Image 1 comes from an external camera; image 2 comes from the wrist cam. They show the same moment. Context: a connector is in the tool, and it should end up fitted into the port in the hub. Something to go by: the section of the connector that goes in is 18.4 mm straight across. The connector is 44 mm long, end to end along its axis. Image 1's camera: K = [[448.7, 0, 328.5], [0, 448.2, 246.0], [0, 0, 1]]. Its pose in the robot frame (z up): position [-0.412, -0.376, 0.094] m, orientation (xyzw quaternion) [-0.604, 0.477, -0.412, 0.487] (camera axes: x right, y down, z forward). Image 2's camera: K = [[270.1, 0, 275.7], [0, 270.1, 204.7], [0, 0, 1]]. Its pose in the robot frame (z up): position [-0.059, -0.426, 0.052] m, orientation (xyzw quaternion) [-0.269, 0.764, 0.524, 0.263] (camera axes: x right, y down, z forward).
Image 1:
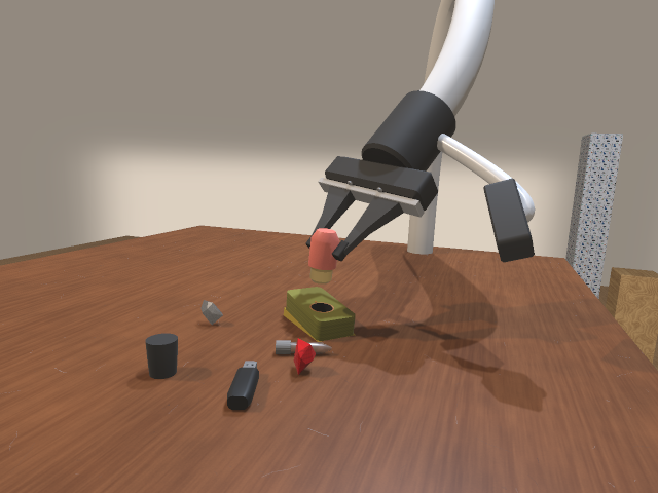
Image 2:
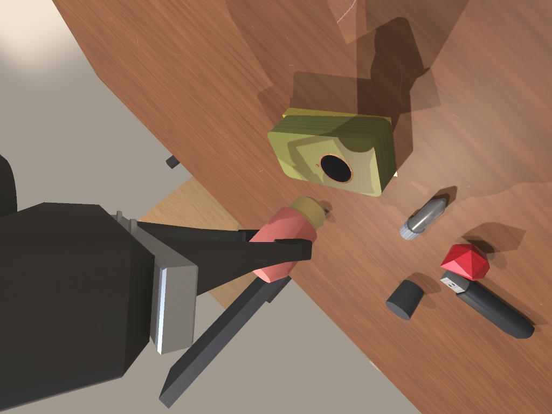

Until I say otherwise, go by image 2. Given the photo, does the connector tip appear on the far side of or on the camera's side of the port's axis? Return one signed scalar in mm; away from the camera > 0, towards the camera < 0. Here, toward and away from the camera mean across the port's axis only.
+2.9
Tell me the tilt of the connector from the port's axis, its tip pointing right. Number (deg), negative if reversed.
+2
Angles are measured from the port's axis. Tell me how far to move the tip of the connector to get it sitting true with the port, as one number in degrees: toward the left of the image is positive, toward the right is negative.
2°
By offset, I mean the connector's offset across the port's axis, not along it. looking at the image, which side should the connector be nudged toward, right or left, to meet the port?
left
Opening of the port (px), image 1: (322, 307)
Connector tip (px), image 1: (320, 281)
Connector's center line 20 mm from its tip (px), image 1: (323, 258)
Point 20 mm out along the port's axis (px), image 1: (323, 285)
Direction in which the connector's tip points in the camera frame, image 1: [-0.12, 0.96, 0.25]
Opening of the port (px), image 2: (335, 168)
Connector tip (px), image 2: (313, 205)
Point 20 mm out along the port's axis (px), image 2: (315, 193)
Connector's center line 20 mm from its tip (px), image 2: (289, 233)
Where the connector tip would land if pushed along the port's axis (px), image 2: (338, 175)
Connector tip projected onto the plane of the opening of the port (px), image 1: (317, 308)
